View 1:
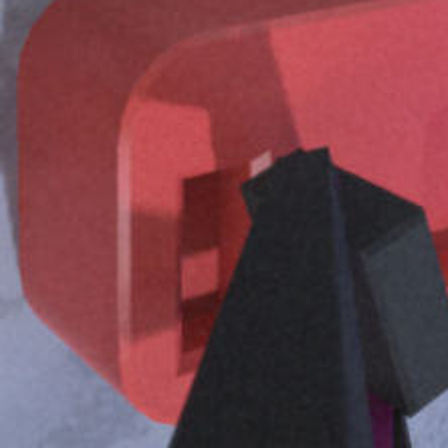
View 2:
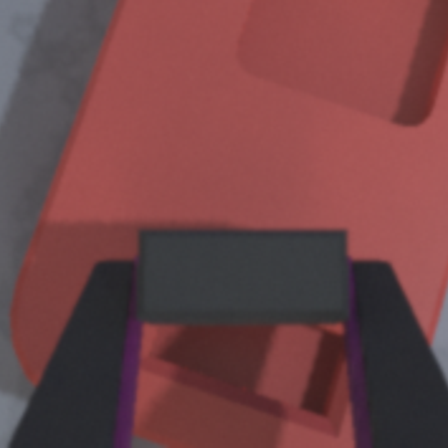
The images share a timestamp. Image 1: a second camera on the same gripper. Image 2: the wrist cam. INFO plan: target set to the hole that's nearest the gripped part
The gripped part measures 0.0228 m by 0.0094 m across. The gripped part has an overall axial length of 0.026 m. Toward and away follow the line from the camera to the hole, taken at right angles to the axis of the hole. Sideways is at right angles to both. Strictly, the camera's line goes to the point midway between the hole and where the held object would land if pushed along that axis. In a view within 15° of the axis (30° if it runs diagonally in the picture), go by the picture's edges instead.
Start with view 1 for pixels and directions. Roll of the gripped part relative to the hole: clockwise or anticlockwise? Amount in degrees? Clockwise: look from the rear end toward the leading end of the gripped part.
18.2° anticlockwise
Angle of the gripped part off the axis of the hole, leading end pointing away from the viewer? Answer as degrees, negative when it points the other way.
1.9
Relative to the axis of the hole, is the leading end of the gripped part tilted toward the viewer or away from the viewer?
away
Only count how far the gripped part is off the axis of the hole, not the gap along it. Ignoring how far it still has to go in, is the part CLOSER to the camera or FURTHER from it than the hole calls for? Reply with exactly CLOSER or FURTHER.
FURTHER
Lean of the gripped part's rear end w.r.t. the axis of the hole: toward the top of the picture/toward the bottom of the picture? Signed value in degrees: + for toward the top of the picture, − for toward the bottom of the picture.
1.6
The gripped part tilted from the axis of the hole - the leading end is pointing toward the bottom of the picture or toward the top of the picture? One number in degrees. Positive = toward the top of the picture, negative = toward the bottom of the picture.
-1.6
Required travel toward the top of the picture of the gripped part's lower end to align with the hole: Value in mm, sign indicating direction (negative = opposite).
-6.8
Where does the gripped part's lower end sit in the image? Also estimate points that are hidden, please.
[290, 240]
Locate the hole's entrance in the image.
[223, 262]
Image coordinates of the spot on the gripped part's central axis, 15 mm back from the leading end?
[361, 281]
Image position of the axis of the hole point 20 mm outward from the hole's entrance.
[314, 326]
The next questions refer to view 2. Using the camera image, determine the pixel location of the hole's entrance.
[250, 346]
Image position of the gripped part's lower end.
[242, 284]
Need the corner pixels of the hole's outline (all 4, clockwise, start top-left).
[175, 275], [352, 336], [328, 418], [148, 355]
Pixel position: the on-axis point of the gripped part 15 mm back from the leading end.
[242, 278]
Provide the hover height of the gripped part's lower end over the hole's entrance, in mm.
5.4
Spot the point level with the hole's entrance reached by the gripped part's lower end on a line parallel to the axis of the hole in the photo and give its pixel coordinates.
[241, 286]
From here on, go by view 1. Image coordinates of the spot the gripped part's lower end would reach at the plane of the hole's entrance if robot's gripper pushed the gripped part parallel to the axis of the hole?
[266, 225]
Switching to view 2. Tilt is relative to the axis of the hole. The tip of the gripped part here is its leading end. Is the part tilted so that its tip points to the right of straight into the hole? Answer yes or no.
yes
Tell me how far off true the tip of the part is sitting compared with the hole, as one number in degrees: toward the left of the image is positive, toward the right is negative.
-2.5°
